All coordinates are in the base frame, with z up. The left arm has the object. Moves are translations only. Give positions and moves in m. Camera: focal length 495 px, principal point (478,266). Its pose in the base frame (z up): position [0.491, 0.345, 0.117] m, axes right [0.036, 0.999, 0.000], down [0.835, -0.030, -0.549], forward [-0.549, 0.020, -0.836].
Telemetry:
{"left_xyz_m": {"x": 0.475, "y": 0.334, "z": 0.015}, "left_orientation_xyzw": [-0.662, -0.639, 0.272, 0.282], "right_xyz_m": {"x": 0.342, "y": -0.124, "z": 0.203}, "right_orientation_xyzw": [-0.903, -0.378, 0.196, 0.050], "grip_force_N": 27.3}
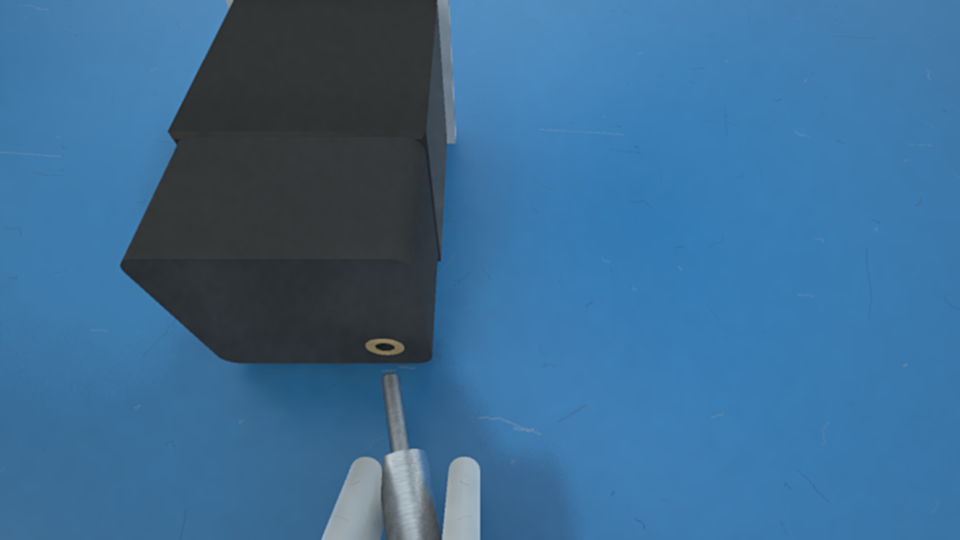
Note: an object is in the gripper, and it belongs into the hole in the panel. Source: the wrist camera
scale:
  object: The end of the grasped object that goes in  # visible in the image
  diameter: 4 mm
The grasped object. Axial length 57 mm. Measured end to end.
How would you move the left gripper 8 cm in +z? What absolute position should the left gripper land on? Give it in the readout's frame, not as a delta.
{"x": 0.475, "y": 0.334, "z": 0.095}
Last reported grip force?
27.3 N
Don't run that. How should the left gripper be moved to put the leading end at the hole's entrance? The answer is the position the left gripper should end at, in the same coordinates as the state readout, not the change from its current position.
{"x": 0.468, "y": 0.332, "z": 0.014}
